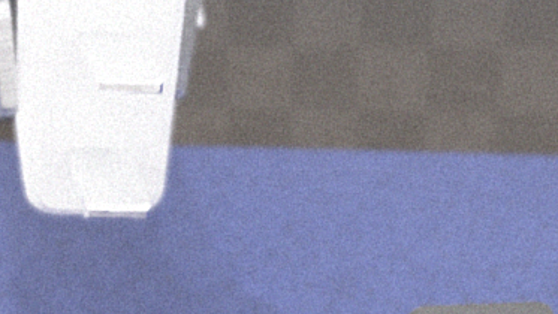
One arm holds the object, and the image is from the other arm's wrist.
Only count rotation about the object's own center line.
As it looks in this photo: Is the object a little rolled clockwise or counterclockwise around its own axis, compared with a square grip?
Clockwise
